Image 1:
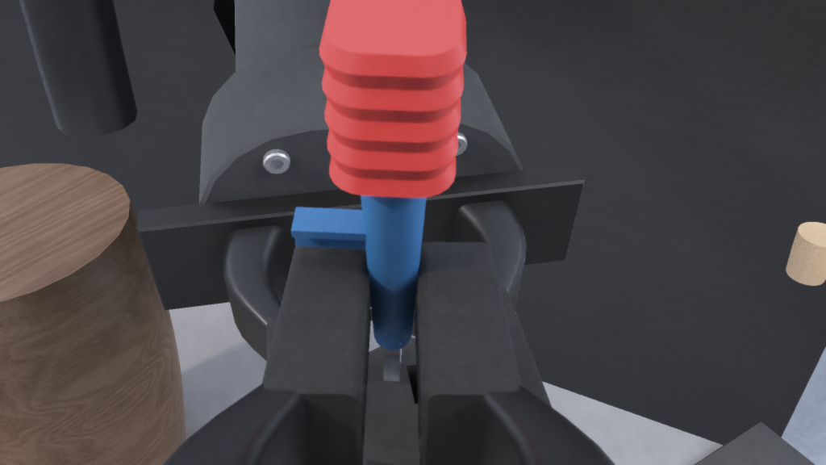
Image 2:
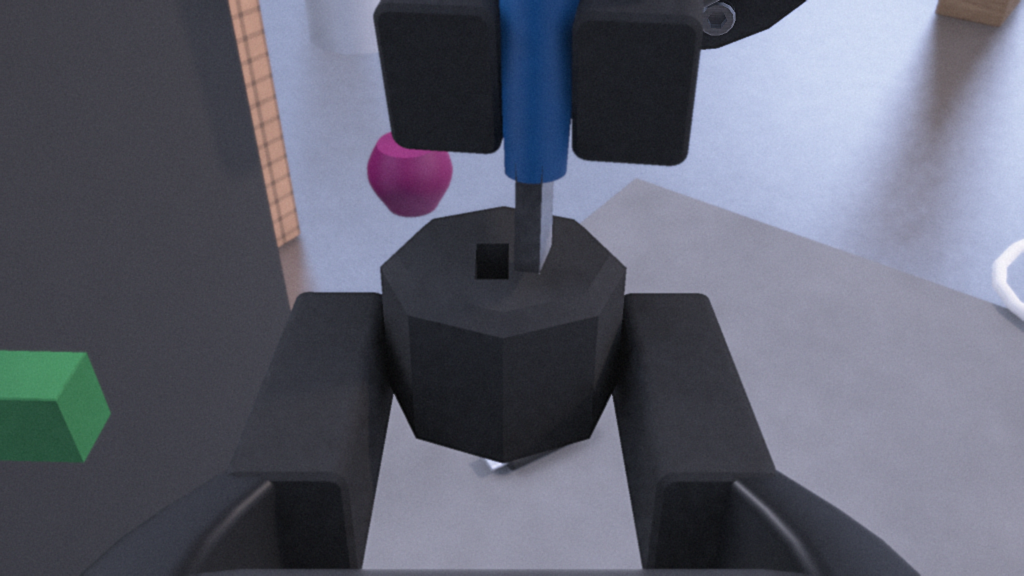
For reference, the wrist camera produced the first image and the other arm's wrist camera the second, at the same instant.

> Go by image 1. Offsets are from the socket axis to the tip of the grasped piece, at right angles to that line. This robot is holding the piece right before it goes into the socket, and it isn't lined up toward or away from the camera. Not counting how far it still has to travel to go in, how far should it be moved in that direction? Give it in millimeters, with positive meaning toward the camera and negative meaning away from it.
+2 mm
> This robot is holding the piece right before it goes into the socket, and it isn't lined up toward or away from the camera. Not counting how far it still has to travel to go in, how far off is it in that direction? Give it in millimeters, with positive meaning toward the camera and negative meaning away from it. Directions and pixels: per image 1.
-2 mm
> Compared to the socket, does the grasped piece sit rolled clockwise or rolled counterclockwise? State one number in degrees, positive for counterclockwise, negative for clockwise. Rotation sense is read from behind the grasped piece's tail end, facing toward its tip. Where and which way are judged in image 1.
-12.8
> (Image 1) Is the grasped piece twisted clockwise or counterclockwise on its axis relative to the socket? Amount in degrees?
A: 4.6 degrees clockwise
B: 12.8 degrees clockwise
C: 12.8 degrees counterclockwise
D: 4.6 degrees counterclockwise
B
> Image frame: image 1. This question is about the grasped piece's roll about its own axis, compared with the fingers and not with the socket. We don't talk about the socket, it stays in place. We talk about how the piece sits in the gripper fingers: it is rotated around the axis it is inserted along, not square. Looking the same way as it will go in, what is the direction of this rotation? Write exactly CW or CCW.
CW
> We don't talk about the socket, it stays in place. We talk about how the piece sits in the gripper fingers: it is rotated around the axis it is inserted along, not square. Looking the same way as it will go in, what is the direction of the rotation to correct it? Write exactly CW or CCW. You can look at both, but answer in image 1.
CCW
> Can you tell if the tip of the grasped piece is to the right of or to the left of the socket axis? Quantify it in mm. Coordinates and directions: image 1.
Left, 4 mm
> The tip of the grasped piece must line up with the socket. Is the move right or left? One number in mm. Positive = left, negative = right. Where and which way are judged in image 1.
-4
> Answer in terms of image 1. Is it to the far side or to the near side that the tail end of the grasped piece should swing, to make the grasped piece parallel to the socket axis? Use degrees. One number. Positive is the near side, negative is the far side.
-4.5
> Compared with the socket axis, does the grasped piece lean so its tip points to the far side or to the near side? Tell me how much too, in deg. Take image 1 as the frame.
Far side, 4.5 degrees
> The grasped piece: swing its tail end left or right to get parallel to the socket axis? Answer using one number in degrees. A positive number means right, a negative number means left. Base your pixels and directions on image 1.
-0.5
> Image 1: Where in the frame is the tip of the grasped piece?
[392, 364]
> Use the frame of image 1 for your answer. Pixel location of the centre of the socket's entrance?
[420, 383]
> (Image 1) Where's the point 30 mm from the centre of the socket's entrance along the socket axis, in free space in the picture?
[426, 233]
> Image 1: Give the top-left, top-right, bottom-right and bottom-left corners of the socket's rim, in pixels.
[406, 366], [426, 363], [436, 400], [414, 403]
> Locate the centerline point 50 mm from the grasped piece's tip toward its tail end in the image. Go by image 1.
[394, 81]
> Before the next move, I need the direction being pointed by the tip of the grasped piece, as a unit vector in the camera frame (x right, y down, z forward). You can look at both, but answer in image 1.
[-0.02, 0.69, 0.73]
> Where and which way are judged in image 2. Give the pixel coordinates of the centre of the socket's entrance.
[492, 260]
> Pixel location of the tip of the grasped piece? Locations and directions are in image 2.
[533, 258]
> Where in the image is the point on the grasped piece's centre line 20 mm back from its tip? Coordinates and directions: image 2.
[539, 35]
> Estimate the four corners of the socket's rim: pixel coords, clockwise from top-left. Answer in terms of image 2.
[476, 243], [508, 243], [509, 279], [474, 279]
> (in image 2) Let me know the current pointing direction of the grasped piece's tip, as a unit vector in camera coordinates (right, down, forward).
[-0.01, 0.89, 0.46]
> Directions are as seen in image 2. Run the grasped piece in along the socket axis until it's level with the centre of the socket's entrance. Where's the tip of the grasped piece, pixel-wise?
[532, 275]
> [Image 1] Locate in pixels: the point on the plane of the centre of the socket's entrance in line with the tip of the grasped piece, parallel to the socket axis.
[392, 371]
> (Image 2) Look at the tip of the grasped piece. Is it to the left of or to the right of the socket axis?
Right
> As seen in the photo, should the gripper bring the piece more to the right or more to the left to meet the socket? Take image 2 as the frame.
It should bring it more to the left.
